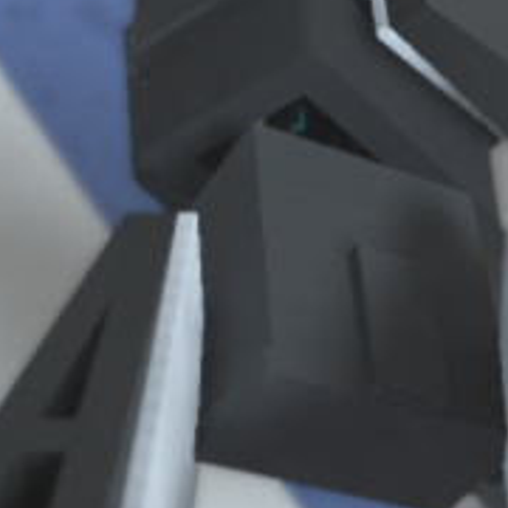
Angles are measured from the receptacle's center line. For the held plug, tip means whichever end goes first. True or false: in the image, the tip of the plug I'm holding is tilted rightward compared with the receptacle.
False

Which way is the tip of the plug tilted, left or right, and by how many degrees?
Left, 3 degrees

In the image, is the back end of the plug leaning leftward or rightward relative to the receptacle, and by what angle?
Rightward, 3°

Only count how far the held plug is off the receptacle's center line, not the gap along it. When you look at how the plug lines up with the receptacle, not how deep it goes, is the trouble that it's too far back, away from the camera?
No

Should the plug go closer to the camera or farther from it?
Farther

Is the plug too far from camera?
No

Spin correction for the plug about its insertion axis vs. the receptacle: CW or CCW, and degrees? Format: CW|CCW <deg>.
CW 22

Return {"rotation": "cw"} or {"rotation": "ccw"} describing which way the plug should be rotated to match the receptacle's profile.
{"rotation": "cw"}

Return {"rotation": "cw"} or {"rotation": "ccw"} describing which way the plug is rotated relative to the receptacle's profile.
{"rotation": "ccw"}

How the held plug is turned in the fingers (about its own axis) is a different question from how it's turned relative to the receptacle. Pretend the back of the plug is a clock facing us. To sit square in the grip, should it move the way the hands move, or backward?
It should move backward, 31°.

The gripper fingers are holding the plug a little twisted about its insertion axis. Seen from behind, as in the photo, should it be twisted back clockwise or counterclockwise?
Counterclockwise
